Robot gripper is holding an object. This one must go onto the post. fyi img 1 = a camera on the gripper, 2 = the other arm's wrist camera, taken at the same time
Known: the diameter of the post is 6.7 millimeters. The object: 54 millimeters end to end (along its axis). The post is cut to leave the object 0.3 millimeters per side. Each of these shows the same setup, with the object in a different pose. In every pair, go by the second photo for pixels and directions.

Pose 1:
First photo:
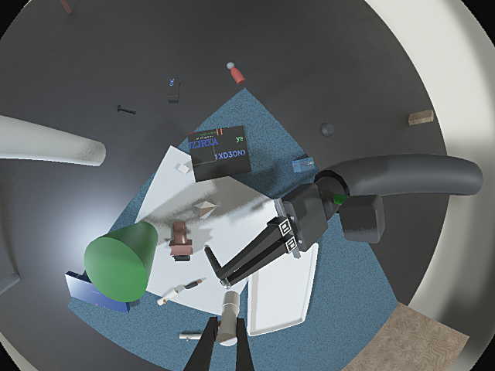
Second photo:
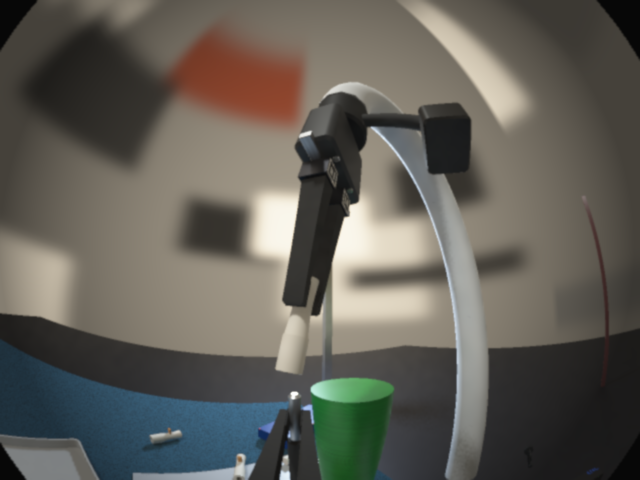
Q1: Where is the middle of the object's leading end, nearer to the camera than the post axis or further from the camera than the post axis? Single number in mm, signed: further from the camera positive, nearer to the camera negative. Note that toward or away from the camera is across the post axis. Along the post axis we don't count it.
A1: 2

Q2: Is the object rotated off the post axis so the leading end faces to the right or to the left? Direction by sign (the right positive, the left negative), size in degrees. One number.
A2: -12

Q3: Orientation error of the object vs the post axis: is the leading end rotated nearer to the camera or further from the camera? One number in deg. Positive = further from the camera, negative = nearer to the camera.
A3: -18
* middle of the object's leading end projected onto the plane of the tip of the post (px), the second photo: (289, 392)
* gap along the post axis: 12 mm

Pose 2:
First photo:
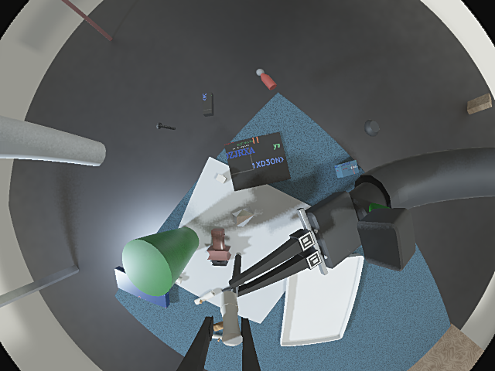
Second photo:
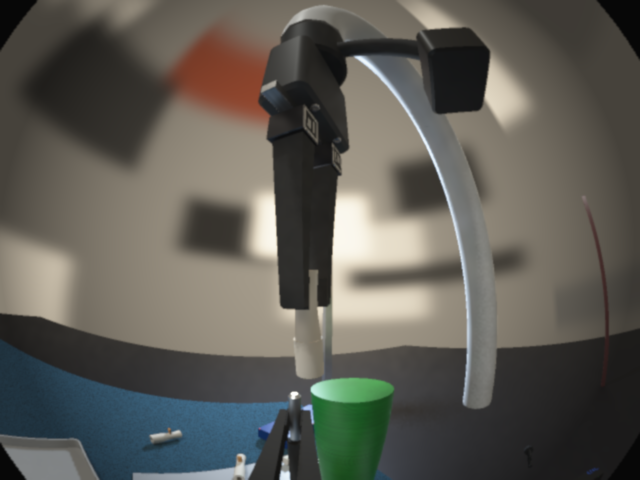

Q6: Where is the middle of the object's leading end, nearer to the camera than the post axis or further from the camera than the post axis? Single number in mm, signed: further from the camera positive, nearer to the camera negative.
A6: 1

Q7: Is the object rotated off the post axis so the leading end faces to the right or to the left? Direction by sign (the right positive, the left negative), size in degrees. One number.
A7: 3

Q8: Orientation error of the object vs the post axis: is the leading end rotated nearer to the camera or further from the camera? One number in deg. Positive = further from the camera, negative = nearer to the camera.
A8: 6
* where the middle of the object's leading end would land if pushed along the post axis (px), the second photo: (310, 393)
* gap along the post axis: 12 mm

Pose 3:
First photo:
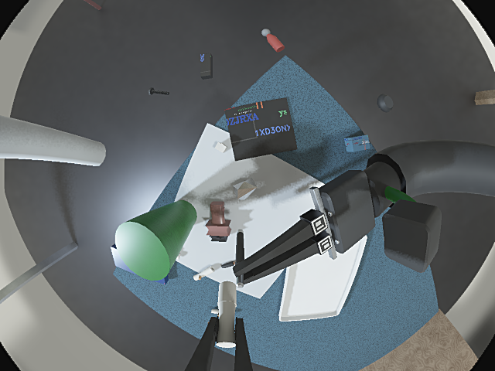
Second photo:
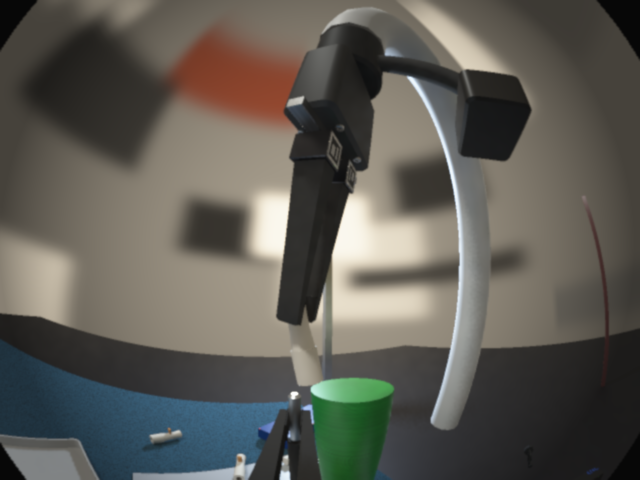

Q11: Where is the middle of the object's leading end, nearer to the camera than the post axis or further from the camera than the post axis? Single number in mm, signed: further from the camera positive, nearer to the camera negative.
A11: 7

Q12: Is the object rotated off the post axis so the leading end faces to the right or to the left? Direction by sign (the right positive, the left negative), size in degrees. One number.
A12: 11

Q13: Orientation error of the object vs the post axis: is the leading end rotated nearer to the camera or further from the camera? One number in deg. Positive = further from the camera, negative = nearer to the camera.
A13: -4
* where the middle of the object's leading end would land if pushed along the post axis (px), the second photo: (310, 388)
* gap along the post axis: 4 mm

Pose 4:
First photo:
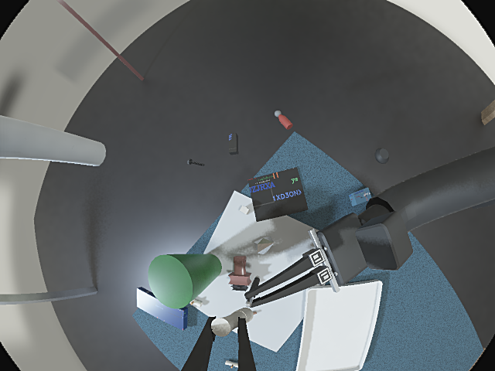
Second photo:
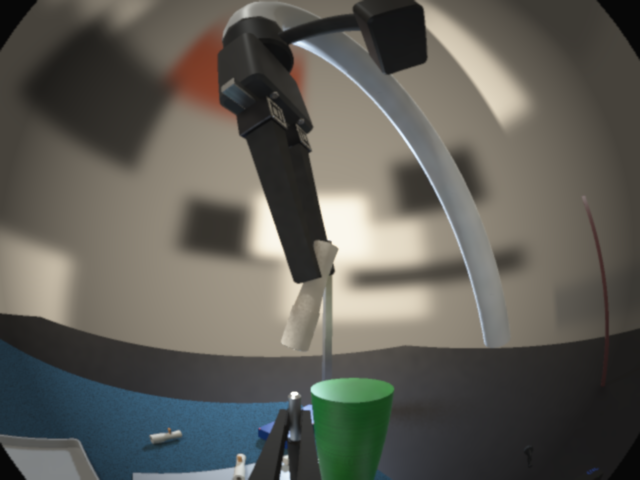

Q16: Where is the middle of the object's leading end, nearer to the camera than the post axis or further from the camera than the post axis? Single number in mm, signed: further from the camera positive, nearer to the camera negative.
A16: -2

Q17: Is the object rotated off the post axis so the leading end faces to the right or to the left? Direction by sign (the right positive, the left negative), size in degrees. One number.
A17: -17

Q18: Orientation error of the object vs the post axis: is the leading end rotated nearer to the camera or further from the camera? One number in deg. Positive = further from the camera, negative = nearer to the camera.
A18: -1
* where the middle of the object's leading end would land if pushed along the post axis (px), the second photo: (295, 395)
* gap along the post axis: 27 mm
